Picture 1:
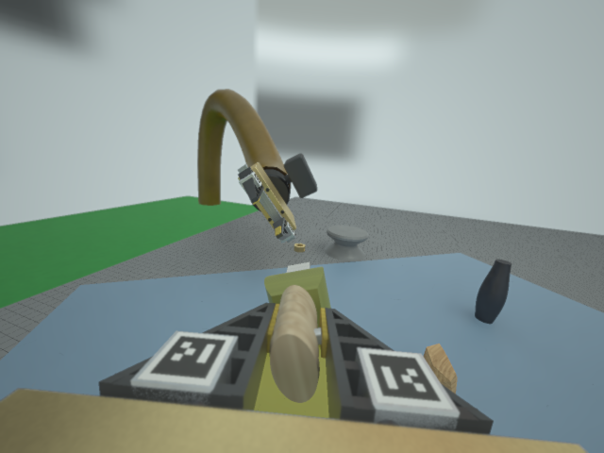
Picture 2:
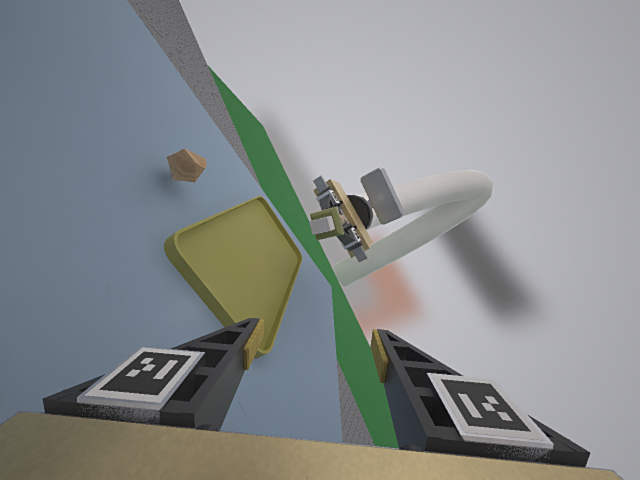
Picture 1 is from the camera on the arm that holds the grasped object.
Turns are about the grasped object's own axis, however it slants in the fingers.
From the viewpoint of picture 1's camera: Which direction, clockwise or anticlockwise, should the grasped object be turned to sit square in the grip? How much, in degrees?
Clockwise, 15.7 degrees
